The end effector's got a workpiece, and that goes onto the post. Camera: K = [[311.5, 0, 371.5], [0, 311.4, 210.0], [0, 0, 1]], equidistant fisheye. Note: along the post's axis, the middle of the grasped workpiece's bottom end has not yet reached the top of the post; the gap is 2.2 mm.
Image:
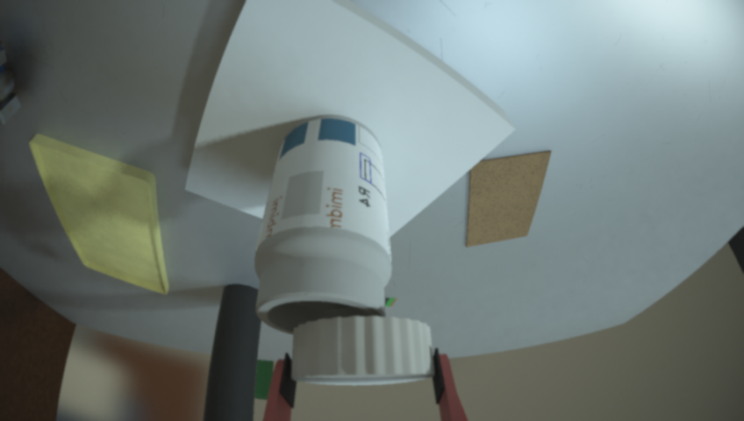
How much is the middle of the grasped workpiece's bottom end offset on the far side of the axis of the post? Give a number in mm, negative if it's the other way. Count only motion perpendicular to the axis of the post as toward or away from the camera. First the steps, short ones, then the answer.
Leading end at (361,334), post at (320,321)
Gap along the axis ≈ 2.2 mm
Pushed straight on, it lands at (361,329)
Its miss has a component of 7.4 px further from the camera
Scale that way ≈ 0.76 px/mm
Offset = 7.4 / 0.76 = 9.7 mm
=> 9.7
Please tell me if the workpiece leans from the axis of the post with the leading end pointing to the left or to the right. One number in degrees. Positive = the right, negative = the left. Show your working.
Leading end at (361,334)
20 mm back along its center line: (363,380)
If it were straight, that would be at (363,380)
The difference has a component of 0.3 px to the right
At about 2.49 px/mm, that's 0.3 / 2.49 = 0.1 mm
Its back end leans asin(0.1 / 20) = 0° that way
=> 0
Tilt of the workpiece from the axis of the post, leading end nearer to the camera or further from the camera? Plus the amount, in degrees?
nearer, 4°
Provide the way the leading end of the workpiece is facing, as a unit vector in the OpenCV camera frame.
[-0.03, -0.81, 0.58]
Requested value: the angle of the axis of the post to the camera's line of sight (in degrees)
71°
